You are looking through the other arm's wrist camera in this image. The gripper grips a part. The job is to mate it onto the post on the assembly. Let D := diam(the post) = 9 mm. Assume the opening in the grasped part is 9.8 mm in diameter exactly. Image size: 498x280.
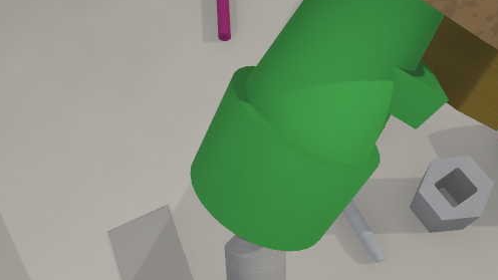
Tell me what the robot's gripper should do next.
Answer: Tilt the part's tail end 27° left and 23° to the far side, pivoting on its leading end. Move the part 1.0 mm left and 4.0 mm to the far side. Then slide it straight on.
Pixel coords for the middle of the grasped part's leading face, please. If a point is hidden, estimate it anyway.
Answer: [261, 195]
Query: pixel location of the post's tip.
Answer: [255, 233]
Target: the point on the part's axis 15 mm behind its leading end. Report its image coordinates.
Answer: [319, 101]
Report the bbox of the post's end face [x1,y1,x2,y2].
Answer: [236, 227, 273, 241]
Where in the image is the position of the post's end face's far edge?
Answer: [254, 227]
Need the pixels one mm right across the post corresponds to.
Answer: 6.9
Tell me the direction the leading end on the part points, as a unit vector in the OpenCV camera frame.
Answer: [-0.49, 0.69, 0.53]
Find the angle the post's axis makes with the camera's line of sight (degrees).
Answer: 68°
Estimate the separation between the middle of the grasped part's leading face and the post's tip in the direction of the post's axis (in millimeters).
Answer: 7.1 mm
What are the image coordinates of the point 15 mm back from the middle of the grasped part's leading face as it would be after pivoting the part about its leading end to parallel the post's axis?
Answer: [257, 76]
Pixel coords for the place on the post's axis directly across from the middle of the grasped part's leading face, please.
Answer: [253, 187]
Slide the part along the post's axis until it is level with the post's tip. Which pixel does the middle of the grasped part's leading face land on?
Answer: [262, 244]
